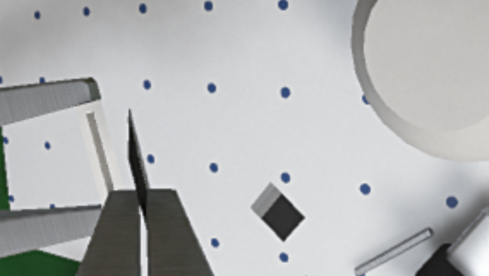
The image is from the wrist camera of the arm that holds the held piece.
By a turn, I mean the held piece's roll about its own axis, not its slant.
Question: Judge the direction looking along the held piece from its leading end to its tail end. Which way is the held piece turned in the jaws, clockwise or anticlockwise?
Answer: Clockwise

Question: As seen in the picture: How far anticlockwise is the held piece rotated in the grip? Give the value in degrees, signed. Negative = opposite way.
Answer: +12

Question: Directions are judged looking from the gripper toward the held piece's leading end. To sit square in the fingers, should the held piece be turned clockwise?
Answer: Yes
